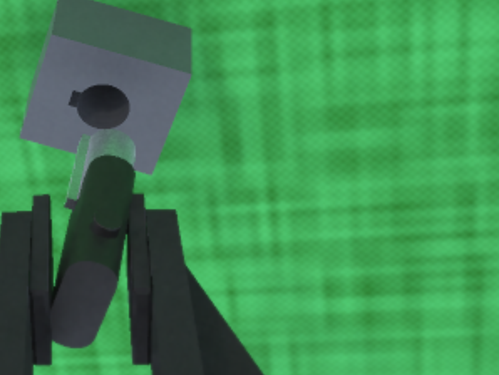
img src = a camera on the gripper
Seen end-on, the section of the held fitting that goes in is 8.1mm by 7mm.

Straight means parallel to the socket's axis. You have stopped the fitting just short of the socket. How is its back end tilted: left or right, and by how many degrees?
Left, 3°
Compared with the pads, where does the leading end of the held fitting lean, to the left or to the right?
right
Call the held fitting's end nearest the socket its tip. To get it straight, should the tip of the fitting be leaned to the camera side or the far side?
Lean it 4° to the far side.
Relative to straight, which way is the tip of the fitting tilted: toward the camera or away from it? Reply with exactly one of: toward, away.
toward
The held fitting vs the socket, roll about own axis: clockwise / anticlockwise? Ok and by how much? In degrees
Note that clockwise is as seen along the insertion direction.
0°
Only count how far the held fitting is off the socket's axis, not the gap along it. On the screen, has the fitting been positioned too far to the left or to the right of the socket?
It has been positioned too far to the right.
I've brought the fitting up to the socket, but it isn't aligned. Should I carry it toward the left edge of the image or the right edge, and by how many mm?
The left edge, 1.8 mm
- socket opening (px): [103, 107]
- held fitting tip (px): [111, 147]
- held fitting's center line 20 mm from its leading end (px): [93, 242]
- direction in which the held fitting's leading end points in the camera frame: [0.19, -0.57, 0.80]
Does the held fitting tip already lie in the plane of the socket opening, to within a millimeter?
no
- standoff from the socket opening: 10.6 mm
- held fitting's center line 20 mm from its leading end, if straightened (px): [103, 235]
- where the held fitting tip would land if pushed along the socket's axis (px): [115, 108]
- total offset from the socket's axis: 1.8 mm
